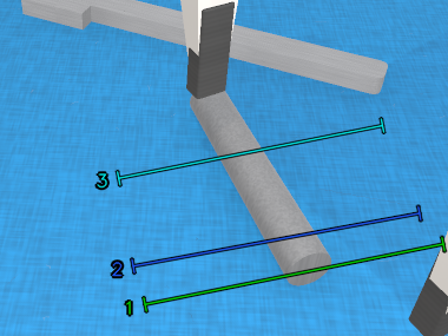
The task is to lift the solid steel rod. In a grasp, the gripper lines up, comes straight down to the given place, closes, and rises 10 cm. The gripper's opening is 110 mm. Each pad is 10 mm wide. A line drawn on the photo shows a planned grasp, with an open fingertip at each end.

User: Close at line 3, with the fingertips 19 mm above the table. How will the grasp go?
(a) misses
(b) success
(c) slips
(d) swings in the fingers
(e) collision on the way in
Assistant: a
